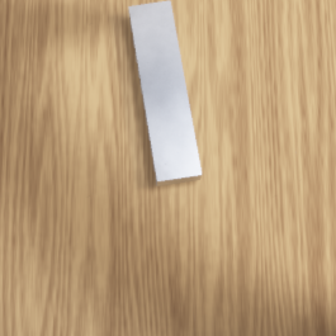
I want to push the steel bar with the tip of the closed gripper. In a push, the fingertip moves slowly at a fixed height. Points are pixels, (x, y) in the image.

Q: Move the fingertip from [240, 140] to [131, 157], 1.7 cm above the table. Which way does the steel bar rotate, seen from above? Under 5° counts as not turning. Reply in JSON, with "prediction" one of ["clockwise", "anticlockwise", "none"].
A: {"prediction": "clockwise"}
